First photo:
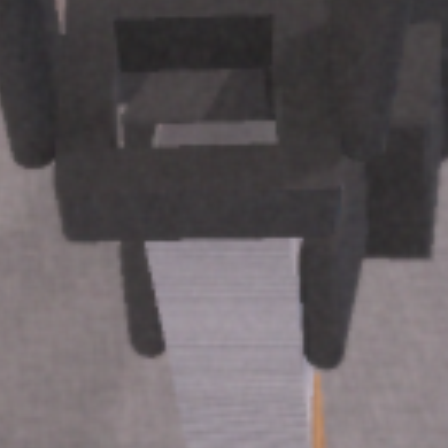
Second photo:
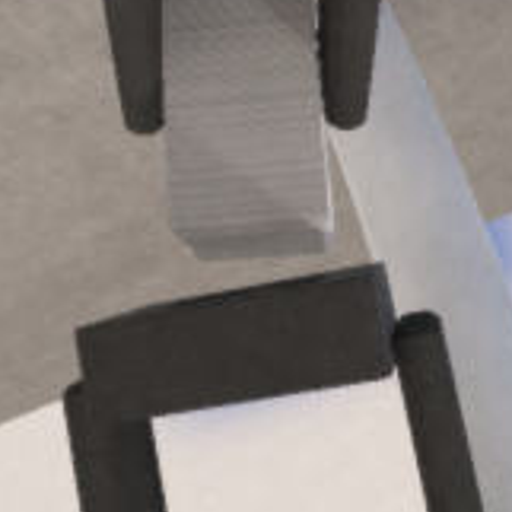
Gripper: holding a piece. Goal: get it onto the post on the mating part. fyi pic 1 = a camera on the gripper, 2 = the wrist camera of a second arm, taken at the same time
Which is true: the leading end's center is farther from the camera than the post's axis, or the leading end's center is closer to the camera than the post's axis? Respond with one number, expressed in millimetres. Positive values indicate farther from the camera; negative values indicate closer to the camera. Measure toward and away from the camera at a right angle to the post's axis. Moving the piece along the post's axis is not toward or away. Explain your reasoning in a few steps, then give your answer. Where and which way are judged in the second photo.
The second photo: leading end at (242, 291), post at (257, 246)
The first photo: leading end at (197, 130), post at (217, 163)
Let g be the gap along the axis, d the offset away from the second photo's camera, and s the offset to the right in the second photo
s ≈ -2.3 mm
In the second photo it looks 5.7 mm out along the axis: 0.98 g + 0.18 d = 5.7
In the first photo it looks 4.9 mm out along the axis: 0.73 g - 0.66 d - 0.18 s = 4.9
Solving: g = 5.9 mm, d = -0.3 mm
Answer: -0.3
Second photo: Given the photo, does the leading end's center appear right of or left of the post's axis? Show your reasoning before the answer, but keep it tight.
Leading end at (242, 291), post at (257, 246)
Gap along the axis ≈ 5.8 mm
Pushed straight on, it lands at (240, 247)
Its miss has a component of 17.4 px left
Scale that way ≈ 7.62 px/mm
Offset = 17.4 / 7.62 = 2.3 mm
Answer: left
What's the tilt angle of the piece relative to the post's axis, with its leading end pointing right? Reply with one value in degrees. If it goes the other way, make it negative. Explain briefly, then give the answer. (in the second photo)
Leading end at (242, 291)
10 mm back along its center line: (257, 370)
If it were straight, that would be at (247, 371)
The difference has a component of 10.3 px right
At about 7.88 px/mm, that's 10.3 / 7.88 = 1.3 mm
Its tail end leans asin(1.3 / 10) = 7° that way, so its leading end points left
Answer: -7
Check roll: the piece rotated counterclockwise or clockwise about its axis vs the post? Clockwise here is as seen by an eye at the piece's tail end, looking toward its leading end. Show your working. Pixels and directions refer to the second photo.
Across its leading end, its midline runs from (113, 315) to (378, 266)
Matched to the post, that would run from (110, 316) to (378, 266)
So it's rolled about 5° counterclockwise
Answer: counterclockwise
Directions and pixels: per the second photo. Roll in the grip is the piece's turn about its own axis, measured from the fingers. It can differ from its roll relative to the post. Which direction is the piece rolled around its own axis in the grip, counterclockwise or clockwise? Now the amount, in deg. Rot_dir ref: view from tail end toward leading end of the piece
0 degrees
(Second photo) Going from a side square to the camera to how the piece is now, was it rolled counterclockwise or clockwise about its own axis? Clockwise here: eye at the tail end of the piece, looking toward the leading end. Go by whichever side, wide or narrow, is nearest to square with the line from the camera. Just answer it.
counterclockwise
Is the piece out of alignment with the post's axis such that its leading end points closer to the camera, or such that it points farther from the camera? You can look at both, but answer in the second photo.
closer
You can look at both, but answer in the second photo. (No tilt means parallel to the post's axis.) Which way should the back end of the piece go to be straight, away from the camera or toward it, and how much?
Toward the camera, 11 degrees.
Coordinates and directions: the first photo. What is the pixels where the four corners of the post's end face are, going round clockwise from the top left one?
(161, 124), (282, 120), (278, 207), (148, 210)
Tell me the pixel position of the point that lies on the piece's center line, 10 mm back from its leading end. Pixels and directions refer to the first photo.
(195, 84)
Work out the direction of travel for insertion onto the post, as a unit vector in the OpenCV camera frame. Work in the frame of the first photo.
[0.15, 0.76, 0.63]
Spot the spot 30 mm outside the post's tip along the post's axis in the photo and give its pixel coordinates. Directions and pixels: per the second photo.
(273, 491)
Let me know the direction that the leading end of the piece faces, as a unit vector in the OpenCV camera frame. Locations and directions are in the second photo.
[-0.19, -0.97, 0.17]
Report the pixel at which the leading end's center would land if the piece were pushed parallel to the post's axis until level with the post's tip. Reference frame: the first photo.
(201, 161)
